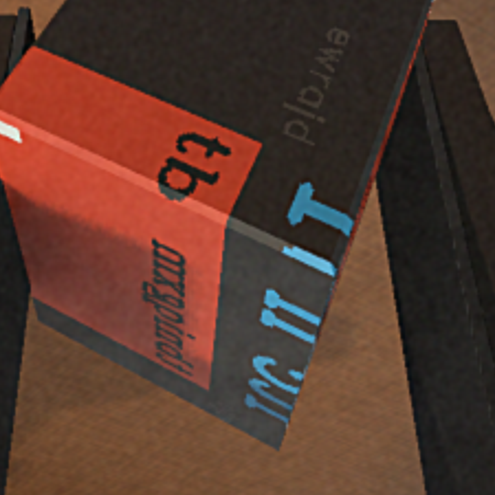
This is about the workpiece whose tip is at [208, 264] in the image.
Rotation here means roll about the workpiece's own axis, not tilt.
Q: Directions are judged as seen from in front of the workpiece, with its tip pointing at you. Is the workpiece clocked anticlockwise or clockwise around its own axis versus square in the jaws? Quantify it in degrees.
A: anticlockwise, 25°
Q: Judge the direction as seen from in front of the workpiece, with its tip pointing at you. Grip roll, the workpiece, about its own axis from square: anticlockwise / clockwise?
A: anticlockwise
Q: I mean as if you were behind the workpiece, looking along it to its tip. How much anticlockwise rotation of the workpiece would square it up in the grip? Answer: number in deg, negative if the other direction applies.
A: 25
